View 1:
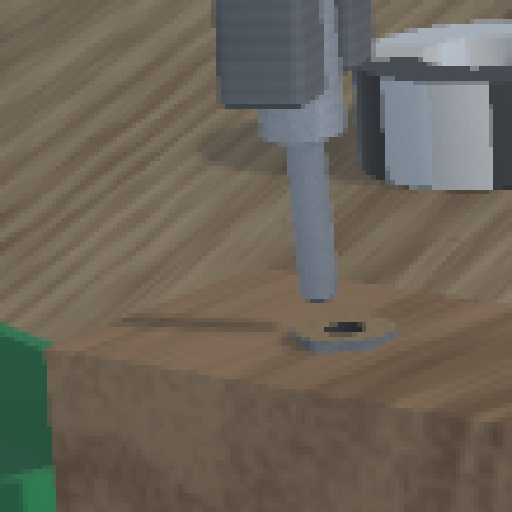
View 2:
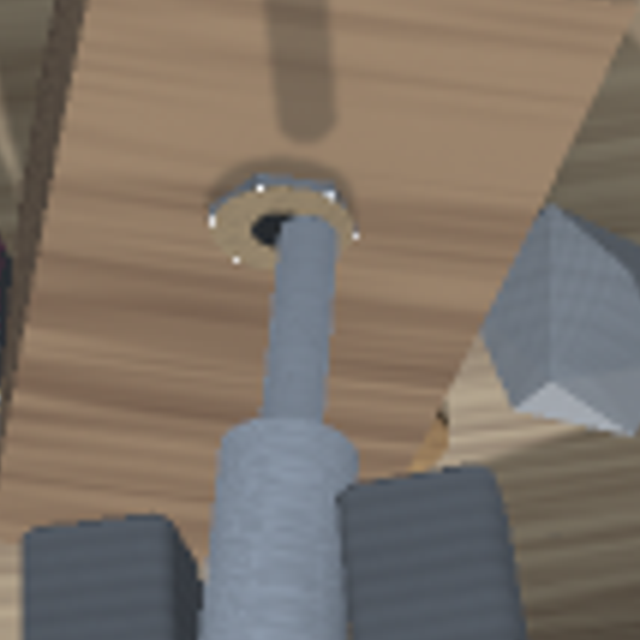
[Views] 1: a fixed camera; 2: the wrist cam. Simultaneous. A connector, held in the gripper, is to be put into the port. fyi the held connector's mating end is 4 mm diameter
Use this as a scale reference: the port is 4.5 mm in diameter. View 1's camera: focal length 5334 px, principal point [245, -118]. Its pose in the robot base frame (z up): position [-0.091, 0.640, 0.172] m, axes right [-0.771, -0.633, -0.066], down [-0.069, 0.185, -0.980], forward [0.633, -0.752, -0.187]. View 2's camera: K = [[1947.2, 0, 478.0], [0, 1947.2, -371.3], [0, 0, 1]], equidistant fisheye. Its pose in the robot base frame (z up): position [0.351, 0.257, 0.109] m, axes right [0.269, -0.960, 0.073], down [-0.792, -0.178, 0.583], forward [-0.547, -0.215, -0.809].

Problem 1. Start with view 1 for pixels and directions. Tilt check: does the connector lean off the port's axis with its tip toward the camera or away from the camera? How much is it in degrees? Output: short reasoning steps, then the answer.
Tip at [319, 298]
10 mm back along its center line: [310, 204]
If it were straight, that would be at [313, 202]
The difference has a component of 2.1 px toward the camera
At about 2.44 px/mm, that's 2.1 / 2.44 = 0.9 mm
Its back end leans asin(0.9 / 10) = 5° that way, so its tip points away from the camera
Answer: away, 5 degrees

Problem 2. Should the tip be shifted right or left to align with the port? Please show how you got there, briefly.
Tip at [319, 298], port at [344, 328]
Gap along the axis ≈ 2.4 mm
Pushed straight in, it lands at [321, 321]
Its miss has a component of 23.0 px left
Scale that way ≈ 9.8 px/mm
Offset = 23.0 / 9.8 = 2.3 mm
Answer: right

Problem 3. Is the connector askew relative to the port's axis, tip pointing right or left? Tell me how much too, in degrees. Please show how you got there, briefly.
Tip at [319, 298]
10 mm back along its center line: [310, 204]
If it were straight, that would be at [313, 202]
The difference has a component of 3.0 px left
At about 9.82 px/mm, that's 3.0 / 9.82 = 0.3 mm
Its back end leans asin(0.3 / 10) = 2° that way, so its tip points right
Answer: right, 2 degrees

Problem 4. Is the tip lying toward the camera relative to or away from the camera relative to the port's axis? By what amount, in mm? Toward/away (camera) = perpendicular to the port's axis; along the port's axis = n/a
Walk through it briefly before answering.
View 1: tip at [319, 298], port at [344, 328]
View 2: tip at [309, 226], port at [282, 229]
Let g be the gap along the axis, d the offset away from view 1's camera, and s the offset to the right in view 1
s ≈ -2.3 mm
In view 1 it looks 3.2 mm out along the axis: 0.96 g + 0.27 d = 3.2
In view 2 it looks 1.9 mm across the axis (right is positive): 0.88 d + 0.47 s = 1.9
Solving: g = 2.4 mm, d = 3.4 mm
Answer: away, 3.4 mm
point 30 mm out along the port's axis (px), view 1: [326, 38]
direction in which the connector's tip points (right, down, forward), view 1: [0.10, 0.96, 0.27]
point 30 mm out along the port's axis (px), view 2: [287, 610]
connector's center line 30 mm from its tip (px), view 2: [274, 621]
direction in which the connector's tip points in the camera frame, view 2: [0.02, -0.59, 0.81]
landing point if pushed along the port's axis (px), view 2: [309, 198]

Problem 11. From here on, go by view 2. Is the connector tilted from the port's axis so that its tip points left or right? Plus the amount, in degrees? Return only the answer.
right, 5 degrees

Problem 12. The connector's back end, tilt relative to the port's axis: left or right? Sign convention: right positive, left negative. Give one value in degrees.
-5
